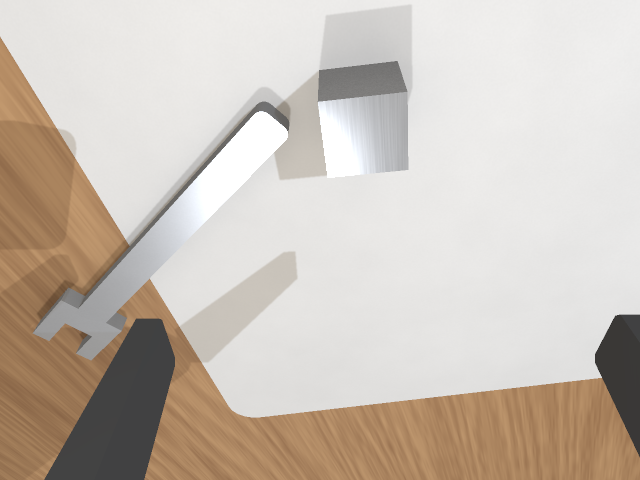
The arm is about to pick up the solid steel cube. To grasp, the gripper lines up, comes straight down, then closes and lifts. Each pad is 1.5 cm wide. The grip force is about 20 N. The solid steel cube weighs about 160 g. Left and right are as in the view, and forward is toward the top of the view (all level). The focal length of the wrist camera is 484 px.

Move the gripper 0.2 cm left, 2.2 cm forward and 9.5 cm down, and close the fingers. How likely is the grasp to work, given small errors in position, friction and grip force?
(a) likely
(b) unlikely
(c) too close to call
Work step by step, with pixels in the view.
Open fingertips: (224, 71) and (495, 65)
Their height above the table: 0.9 cm
Way in: clear.
The fingers overlap it by 1.8 cm from their tips.
Width at the pads: 2.7 cm
Once gripped, the pads press on it head-on.
Weight: about 160 g
Center of mass: (362, 119), 1.3 cm horizontally from the middle of where it's gripped
The pads can hold that.
Answer: a

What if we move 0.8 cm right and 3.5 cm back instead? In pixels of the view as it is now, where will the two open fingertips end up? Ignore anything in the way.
(226, 429) and (583, 429)
